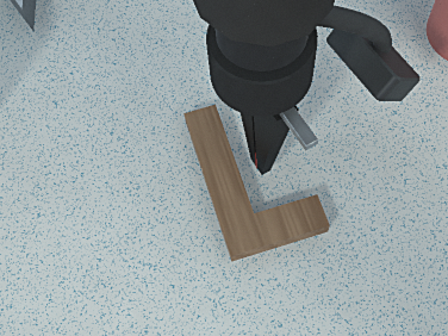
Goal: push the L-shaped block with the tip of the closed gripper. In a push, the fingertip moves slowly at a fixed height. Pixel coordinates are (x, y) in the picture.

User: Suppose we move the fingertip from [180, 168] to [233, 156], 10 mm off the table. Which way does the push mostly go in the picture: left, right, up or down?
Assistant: right

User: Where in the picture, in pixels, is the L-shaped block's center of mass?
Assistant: [242, 192]

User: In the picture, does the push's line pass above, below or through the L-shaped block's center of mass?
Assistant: Above it

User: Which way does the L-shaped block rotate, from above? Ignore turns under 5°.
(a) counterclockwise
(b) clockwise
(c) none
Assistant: b
